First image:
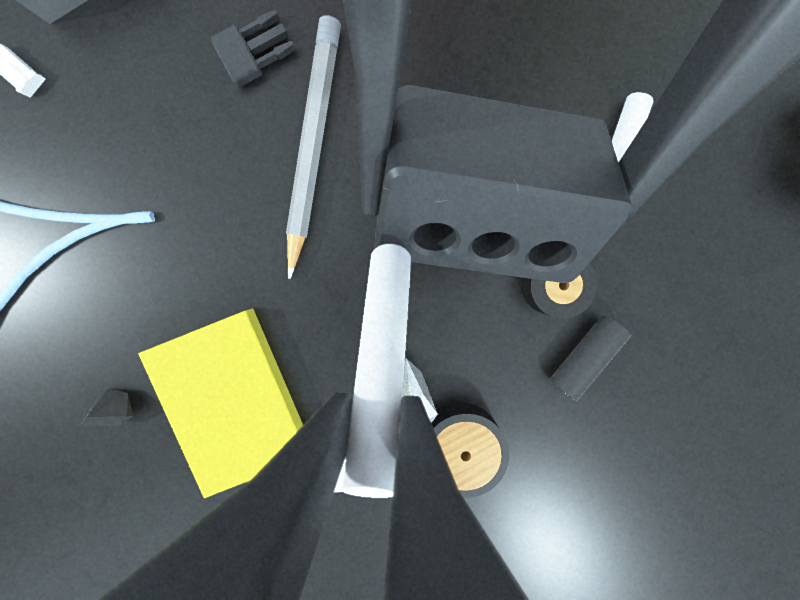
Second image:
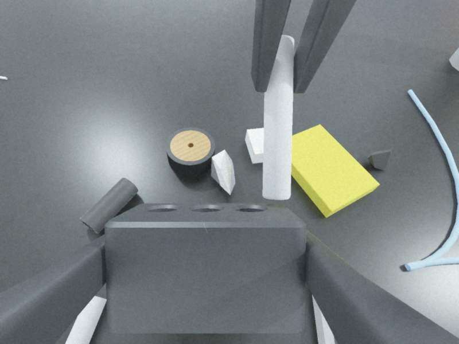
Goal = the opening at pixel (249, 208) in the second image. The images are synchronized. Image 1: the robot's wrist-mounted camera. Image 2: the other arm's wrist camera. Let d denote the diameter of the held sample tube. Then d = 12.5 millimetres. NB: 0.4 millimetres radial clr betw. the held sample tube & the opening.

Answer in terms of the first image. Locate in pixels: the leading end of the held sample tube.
(391, 255)
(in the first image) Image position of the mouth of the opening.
(434, 240)
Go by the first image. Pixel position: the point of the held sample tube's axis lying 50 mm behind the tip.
(376, 411)
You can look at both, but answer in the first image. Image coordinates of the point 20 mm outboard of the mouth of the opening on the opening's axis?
(434, 294)
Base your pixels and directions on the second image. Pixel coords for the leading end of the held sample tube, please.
(276, 197)
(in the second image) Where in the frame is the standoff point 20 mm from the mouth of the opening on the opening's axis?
(249, 161)
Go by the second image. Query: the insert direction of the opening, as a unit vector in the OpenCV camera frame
[0.00, 1.00, 0.06]
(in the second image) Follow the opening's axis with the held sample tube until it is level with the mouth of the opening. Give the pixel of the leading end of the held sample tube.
(276, 205)
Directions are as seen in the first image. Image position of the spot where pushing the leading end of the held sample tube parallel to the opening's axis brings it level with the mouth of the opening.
(392, 246)
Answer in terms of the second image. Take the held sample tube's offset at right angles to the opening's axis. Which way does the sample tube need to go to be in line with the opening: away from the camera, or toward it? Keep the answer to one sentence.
It needs to go toward the camera.
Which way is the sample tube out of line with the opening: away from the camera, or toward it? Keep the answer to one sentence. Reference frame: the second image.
It is out of line away from the camera.
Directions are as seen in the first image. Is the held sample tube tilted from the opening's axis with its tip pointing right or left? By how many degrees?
Right, 0.7 degrees
